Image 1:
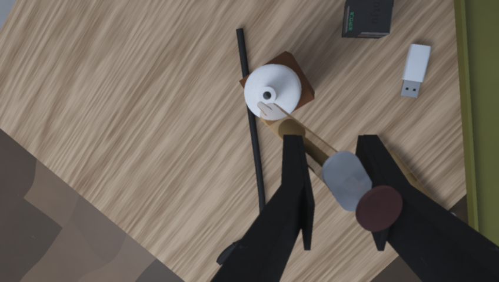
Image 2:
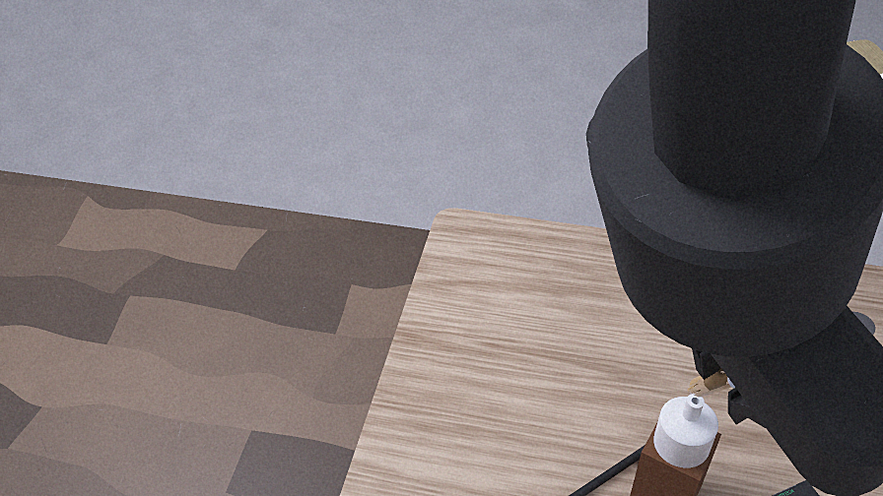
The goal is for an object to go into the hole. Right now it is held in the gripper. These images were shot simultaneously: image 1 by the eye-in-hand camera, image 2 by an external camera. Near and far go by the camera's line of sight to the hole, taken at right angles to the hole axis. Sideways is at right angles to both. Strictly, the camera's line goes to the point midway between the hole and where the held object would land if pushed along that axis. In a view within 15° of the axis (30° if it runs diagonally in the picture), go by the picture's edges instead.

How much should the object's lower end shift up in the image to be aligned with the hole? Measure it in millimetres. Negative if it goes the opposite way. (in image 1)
+3.7

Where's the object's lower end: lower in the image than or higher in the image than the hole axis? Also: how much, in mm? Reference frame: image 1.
Lower, 3.7 mm

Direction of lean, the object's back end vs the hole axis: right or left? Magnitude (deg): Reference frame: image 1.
Right, 26°

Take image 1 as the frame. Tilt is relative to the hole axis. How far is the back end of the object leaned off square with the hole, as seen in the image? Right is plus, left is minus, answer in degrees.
26°

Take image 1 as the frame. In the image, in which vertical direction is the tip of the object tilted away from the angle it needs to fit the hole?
Up

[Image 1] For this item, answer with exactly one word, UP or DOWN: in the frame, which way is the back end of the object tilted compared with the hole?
DOWN

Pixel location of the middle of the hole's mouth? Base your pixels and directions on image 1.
x=267, y=95

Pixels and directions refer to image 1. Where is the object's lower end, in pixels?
x=260, y=104

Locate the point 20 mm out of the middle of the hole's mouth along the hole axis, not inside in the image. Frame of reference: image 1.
x=261, y=98

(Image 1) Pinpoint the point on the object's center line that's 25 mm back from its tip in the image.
x=277, y=119

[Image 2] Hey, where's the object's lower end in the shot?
x=690, y=390

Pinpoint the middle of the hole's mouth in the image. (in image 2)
x=695, y=400

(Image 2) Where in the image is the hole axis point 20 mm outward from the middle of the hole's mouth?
x=702, y=380

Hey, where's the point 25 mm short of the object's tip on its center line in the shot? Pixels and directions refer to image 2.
x=704, y=385

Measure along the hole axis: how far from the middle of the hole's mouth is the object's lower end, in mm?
9.6 mm

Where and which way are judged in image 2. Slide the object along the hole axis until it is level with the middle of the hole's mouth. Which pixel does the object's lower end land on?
x=687, y=400

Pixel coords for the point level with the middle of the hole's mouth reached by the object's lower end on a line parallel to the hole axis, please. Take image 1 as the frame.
x=262, y=102

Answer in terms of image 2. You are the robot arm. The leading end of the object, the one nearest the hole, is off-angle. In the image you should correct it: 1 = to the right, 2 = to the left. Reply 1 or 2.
1
